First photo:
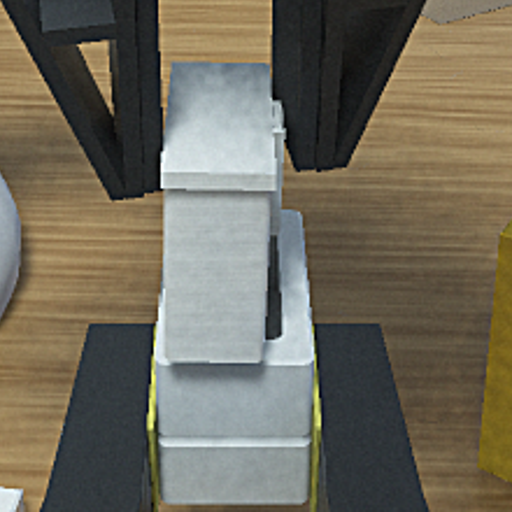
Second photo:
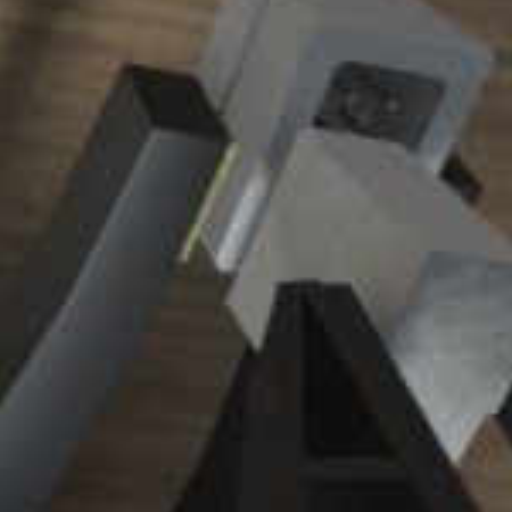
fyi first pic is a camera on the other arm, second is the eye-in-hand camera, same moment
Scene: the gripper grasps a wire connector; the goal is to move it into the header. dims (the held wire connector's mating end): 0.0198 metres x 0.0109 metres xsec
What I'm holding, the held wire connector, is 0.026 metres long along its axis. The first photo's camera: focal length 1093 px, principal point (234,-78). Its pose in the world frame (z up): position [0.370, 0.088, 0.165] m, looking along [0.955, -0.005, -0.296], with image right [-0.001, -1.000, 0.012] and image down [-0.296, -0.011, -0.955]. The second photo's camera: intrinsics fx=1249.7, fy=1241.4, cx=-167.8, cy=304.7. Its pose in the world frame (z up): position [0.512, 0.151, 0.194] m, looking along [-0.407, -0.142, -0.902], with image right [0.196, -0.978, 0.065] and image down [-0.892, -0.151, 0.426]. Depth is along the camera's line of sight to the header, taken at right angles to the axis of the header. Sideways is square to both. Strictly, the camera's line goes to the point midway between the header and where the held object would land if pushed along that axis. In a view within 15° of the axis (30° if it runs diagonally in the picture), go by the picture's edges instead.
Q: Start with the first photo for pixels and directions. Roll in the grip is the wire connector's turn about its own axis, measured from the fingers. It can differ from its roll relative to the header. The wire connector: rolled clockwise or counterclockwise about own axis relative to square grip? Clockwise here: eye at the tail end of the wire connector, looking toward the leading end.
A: Clockwise
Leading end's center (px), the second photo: (312,227)
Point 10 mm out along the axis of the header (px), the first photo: (234,211)
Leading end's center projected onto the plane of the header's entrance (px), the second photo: (304,217)
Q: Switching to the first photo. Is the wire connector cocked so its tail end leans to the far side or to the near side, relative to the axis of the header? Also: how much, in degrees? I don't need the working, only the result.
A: 0 degrees
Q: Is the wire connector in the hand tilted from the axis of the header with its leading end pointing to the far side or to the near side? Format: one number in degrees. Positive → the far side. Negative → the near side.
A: 0
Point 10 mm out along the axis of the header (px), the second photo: (394,214)
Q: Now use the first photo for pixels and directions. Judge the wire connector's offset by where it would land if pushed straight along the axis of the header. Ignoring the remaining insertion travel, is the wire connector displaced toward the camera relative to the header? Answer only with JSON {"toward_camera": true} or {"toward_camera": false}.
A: {"toward_camera": true}
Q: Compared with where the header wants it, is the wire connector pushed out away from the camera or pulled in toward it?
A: Pulled in
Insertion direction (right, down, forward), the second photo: [-0.03, -0.52, 0.85]
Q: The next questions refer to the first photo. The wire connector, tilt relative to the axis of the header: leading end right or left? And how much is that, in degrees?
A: 1 degree left
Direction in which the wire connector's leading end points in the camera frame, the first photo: [-0.02, 0.92, 0.39]
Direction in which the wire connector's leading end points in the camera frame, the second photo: [-0.06, -0.52, 0.85]
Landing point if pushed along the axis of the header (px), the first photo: (215,313)
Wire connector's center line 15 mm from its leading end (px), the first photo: (217,193)
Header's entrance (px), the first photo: (234,278)
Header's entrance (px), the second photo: (350,166)
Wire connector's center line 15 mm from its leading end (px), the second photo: (379,307)
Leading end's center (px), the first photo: (215,299)
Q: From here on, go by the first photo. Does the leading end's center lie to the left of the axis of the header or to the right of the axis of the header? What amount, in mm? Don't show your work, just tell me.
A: 2 mm left
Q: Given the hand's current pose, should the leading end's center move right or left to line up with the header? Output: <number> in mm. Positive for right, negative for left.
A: 2
